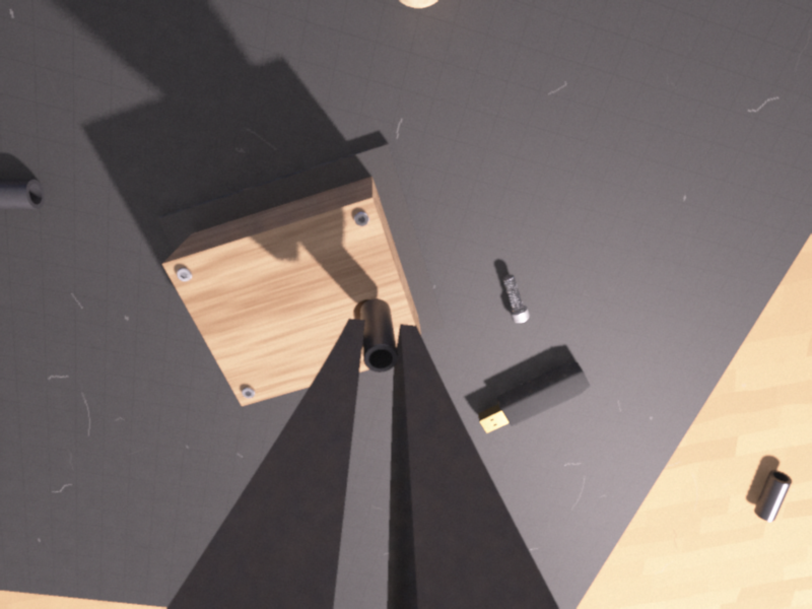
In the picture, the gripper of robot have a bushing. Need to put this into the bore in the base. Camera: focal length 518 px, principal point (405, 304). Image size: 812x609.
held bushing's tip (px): (375, 311)
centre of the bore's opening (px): (369, 313)
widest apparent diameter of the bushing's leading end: 30 px
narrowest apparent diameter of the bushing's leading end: 26 px
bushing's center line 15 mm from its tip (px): (378, 335)
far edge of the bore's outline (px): (369, 328)
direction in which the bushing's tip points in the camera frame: [-0.11, -0.50, 0.86]
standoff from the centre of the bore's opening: 5 mm
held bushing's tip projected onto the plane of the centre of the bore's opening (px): (375, 305)
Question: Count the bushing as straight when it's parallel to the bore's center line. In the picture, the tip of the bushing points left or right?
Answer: left
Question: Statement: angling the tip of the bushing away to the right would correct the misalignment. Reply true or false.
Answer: true
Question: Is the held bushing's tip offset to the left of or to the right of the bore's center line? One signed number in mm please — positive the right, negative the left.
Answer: 2
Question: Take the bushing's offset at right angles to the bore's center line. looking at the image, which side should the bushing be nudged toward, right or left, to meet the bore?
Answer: left
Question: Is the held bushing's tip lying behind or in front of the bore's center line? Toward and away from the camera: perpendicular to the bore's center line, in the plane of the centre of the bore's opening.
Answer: in front
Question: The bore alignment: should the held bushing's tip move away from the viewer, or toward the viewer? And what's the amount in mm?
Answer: away, 4 mm
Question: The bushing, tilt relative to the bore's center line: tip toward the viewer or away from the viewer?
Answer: toward
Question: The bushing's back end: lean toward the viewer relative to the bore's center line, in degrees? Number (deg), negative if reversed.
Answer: -4
